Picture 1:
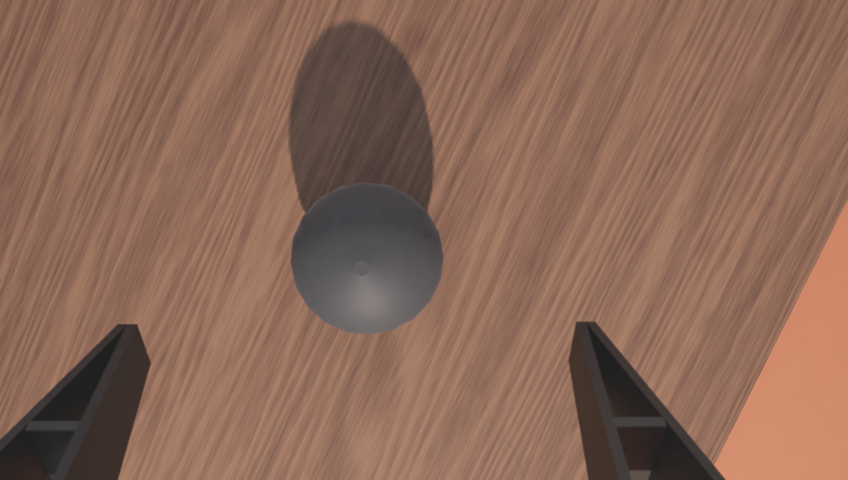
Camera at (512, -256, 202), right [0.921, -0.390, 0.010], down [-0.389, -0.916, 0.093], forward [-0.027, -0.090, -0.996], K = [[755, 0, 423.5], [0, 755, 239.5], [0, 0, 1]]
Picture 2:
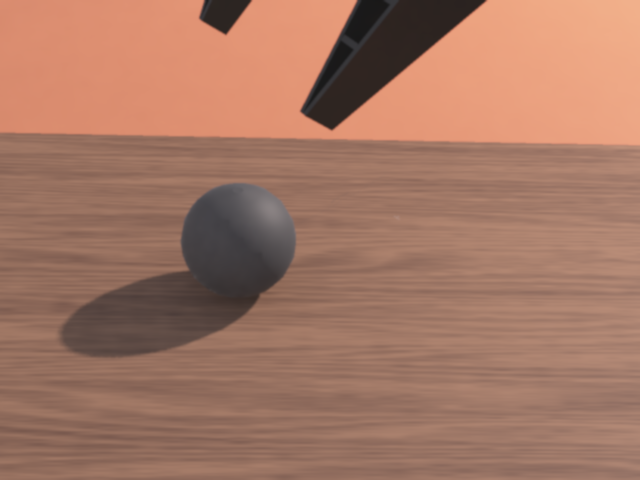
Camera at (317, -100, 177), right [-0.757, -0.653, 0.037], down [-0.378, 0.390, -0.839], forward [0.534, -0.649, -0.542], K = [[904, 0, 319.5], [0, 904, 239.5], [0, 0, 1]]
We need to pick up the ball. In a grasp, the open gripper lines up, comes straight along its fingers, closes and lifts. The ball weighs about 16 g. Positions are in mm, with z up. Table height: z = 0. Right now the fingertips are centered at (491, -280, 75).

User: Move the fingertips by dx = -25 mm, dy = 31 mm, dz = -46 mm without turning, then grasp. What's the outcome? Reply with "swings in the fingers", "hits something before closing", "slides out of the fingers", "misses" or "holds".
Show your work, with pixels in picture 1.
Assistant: Open fingertips: (60, 214) and (380, 213)
Their height above the table: 29 mm
Way in: a finger hits the ball at (379, 264).
Answer: hits something before closing
